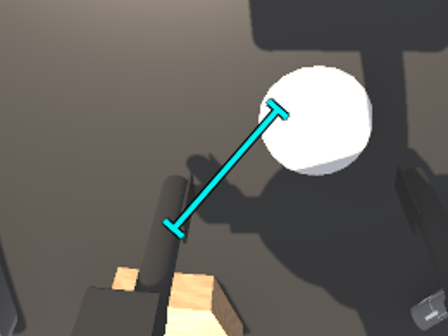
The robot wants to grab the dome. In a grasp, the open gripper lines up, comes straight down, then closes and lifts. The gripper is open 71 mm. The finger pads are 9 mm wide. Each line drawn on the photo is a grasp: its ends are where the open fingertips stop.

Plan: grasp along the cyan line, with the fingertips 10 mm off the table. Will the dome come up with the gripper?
No
